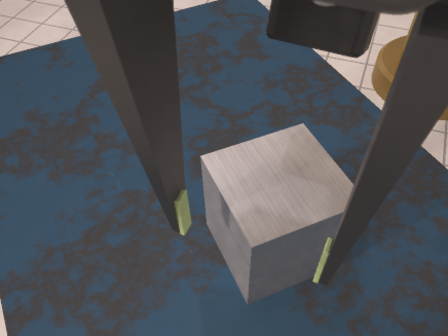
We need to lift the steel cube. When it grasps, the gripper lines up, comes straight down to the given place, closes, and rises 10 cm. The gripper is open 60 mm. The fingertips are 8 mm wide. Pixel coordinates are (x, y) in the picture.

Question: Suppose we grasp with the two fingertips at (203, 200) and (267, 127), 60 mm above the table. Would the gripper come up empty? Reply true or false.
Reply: true
